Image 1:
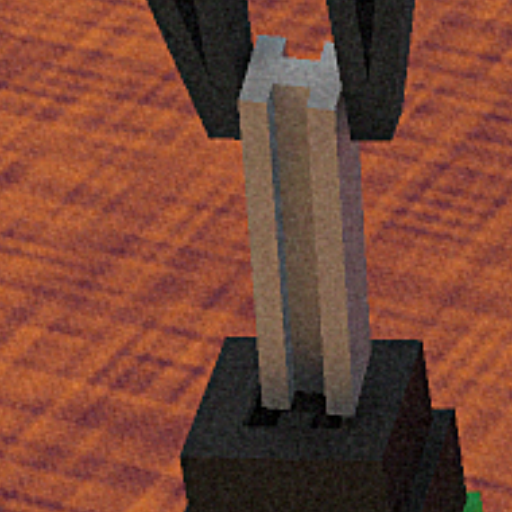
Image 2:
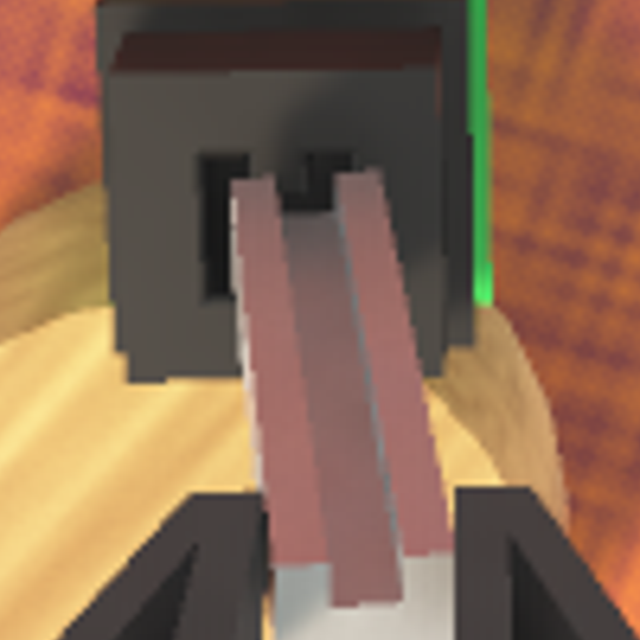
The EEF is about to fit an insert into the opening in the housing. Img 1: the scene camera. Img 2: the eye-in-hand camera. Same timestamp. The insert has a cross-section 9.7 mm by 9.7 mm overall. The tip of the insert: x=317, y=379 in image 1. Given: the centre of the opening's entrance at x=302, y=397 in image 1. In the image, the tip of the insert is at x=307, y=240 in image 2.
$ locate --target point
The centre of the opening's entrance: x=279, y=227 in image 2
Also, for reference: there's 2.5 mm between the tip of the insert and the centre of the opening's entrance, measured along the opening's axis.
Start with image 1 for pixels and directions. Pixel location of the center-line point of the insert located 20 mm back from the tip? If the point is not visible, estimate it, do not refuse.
x=308, y=245
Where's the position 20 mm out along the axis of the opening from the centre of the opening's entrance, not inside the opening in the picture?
x=277, y=243
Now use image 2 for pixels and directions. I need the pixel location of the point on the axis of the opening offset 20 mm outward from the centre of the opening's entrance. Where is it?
x=260, y=333
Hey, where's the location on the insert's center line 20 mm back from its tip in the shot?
x=331, y=397
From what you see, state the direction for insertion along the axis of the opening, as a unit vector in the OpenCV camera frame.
[-0.03, -0.29, 0.96]
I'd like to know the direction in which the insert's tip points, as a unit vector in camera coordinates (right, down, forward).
[-0.15, -0.44, 0.88]
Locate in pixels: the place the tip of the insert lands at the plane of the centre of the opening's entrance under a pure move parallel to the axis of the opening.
x=308, y=228
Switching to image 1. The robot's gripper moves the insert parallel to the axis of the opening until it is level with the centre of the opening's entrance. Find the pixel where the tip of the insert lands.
x=320, y=398
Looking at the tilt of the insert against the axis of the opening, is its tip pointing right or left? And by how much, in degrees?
left, 3°
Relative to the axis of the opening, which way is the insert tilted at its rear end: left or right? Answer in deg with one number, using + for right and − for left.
3
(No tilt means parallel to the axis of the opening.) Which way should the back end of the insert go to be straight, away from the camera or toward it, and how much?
Away from the camera, 11 degrees.
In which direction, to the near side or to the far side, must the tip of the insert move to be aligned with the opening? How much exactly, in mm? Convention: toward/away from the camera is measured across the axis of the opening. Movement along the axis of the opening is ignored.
far side, 1 mm
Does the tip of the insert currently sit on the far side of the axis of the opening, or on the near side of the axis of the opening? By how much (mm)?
near side, 1 mm
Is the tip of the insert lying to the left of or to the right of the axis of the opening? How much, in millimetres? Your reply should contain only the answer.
right, 2 mm
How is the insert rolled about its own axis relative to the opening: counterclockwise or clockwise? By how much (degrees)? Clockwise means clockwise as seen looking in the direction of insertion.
0°
